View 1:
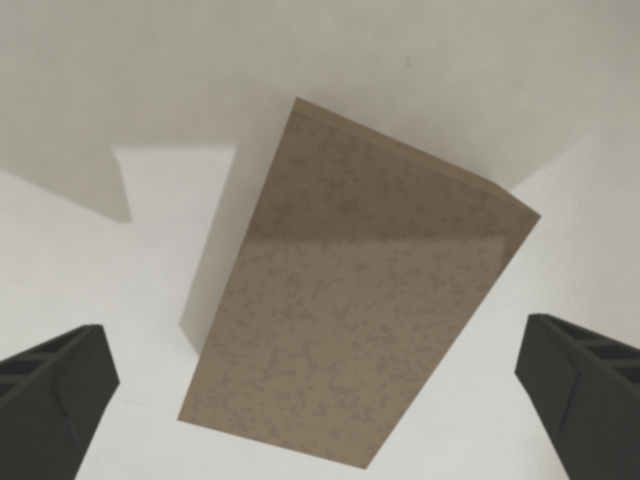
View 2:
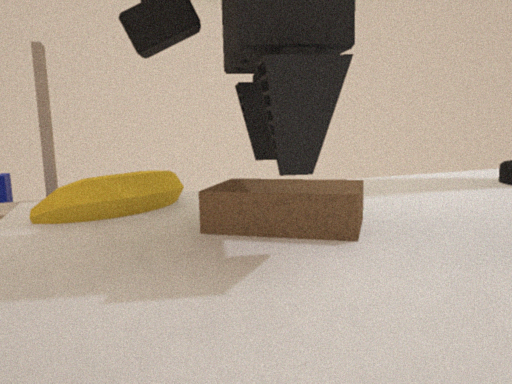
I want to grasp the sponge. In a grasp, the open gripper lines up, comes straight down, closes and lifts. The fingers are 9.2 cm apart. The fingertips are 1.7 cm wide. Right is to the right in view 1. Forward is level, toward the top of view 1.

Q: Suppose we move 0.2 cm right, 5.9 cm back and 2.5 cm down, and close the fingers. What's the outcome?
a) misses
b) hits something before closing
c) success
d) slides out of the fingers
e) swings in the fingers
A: d
